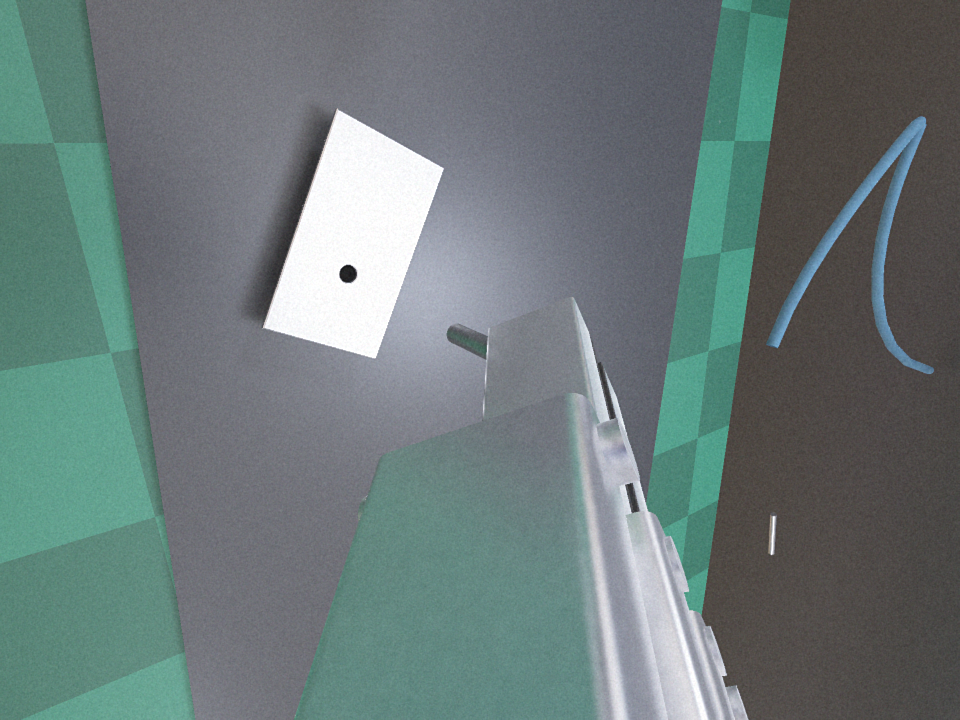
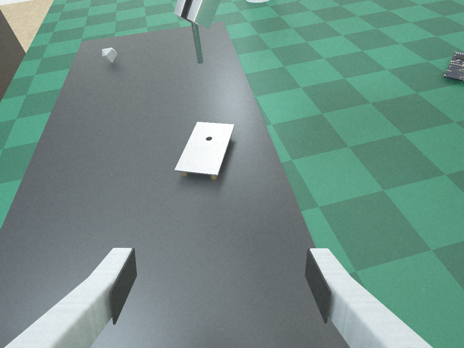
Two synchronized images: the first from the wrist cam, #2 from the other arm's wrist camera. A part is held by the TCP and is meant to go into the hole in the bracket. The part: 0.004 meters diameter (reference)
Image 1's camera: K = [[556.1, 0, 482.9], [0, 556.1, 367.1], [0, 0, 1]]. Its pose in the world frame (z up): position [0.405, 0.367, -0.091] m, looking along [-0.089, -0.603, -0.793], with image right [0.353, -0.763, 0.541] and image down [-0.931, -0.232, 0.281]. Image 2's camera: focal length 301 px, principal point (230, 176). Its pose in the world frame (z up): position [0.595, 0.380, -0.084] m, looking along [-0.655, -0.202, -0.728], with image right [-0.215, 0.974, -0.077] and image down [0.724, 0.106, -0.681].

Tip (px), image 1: (455, 333)
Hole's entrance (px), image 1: (348, 274)
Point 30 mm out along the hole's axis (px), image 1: (390, 291)
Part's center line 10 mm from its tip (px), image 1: (483, 346)
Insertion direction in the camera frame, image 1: [-0.54, -0.28, 0.79]
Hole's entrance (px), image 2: (209, 138)
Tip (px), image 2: (200, 62)
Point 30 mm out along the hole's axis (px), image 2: (204, 109)
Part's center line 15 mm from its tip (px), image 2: (197, 41)
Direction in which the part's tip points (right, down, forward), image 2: [0.08, 0.68, 0.73]
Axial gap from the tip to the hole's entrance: 68.3 mm
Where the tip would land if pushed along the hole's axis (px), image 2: (212, 136)
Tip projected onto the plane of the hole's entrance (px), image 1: (339, 279)
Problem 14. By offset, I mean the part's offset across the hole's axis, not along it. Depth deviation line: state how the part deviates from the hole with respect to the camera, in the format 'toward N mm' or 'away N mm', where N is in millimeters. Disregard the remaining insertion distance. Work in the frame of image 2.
away 1.5 mm
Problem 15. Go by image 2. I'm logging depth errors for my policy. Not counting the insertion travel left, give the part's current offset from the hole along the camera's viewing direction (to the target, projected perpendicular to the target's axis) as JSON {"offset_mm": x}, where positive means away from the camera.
{"offset_mm": 1.5}
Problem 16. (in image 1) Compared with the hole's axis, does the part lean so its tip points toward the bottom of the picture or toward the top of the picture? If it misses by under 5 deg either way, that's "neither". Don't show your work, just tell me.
neither
